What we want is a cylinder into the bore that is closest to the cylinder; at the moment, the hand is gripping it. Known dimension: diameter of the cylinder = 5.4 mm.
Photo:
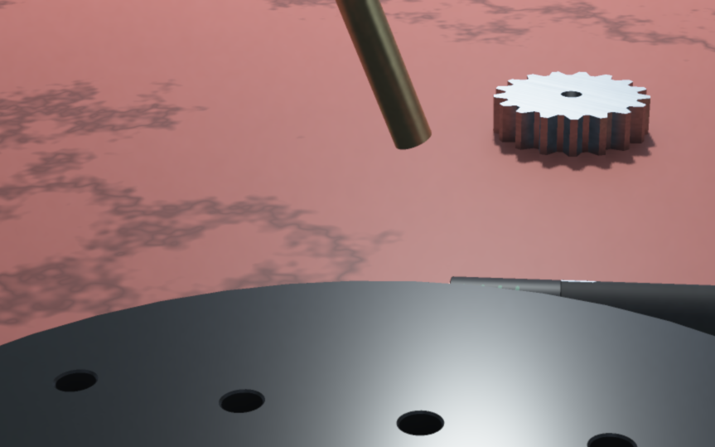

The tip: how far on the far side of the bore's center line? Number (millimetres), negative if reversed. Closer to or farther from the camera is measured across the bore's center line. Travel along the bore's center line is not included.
0.3
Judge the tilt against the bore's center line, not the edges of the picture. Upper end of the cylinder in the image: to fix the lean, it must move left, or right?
right
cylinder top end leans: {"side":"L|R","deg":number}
{"side":"L","deg":19}
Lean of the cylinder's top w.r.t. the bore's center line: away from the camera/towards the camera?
towards
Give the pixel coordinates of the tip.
(413,139)
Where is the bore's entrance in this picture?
(420,422)
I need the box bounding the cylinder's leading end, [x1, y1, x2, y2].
[395, 129, 431, 149]
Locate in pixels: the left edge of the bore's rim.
(398,423)
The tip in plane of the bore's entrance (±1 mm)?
no
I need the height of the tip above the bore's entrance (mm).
45.5 mm
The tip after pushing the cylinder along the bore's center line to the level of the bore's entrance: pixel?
(417,421)
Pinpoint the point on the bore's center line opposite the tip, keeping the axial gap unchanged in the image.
(416,140)
